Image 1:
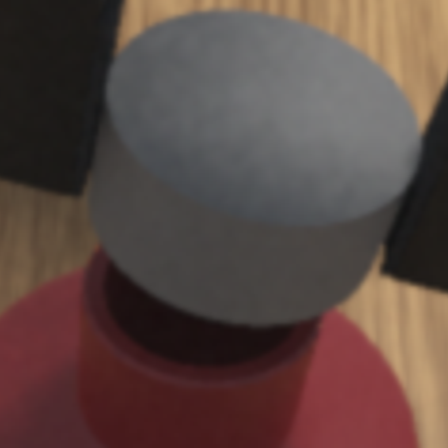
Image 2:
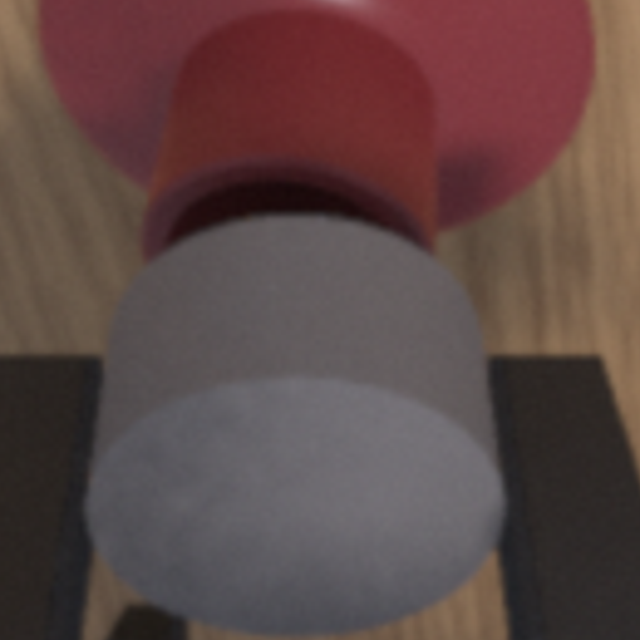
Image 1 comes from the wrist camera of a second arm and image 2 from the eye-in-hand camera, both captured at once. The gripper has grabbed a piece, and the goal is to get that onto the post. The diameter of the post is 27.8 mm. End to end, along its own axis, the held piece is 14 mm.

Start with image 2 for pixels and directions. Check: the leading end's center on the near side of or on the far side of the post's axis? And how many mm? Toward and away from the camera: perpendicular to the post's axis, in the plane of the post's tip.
3 mm to the near side

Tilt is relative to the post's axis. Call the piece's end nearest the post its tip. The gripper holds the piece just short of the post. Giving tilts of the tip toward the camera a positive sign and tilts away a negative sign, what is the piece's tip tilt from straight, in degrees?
-2.5°

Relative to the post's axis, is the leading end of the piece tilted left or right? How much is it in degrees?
5.5° left

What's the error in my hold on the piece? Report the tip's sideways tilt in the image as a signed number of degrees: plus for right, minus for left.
-5.5°
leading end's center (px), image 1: (233, 216)
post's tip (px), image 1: (203, 289)
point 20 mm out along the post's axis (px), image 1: (224, 150)
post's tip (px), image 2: (285, 265)
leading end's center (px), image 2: (295, 346)
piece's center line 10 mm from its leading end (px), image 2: (295, 464)
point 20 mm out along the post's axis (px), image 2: (259, 491)
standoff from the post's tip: 9 mm
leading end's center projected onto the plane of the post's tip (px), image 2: (305, 249)
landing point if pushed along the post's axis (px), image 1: (222, 277)

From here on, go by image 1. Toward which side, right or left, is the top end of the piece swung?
right

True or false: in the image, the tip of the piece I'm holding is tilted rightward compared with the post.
False
